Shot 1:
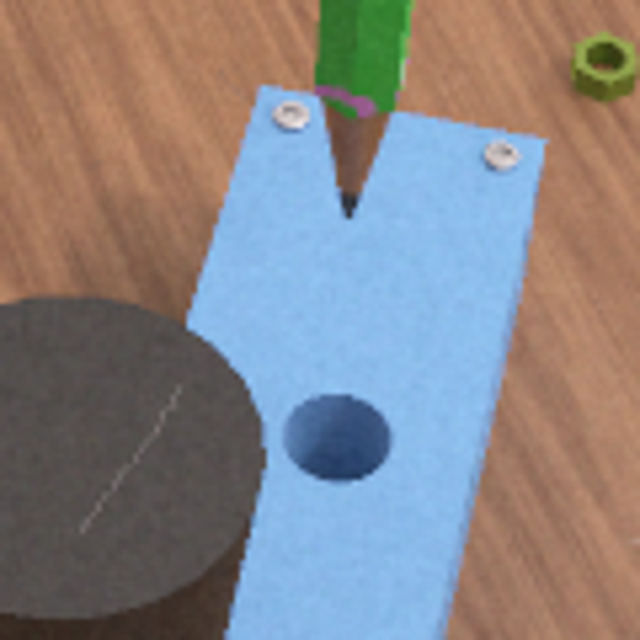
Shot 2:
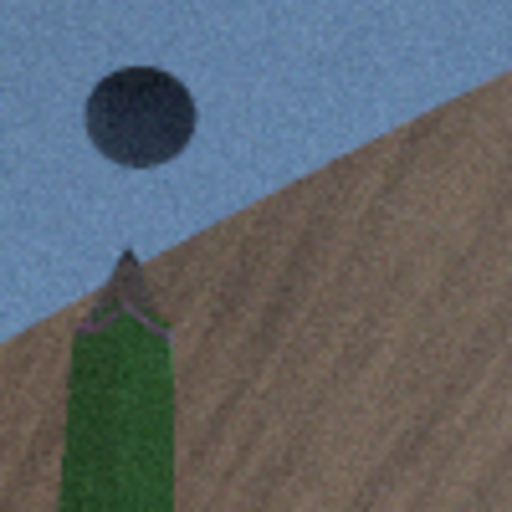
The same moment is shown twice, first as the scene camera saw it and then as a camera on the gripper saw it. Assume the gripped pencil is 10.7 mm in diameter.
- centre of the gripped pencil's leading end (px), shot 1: (348, 216)
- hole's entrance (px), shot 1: (337, 437)
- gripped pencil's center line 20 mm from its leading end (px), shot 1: (358, 98)
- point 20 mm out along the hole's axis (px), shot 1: (346, 340)
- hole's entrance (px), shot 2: (140, 117)
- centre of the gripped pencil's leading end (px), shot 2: (128, 252)
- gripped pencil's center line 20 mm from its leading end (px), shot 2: (125, 338)
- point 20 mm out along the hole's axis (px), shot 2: (138, 177)
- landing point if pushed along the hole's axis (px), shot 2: (134, 111)
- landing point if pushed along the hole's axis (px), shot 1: (328, 437)
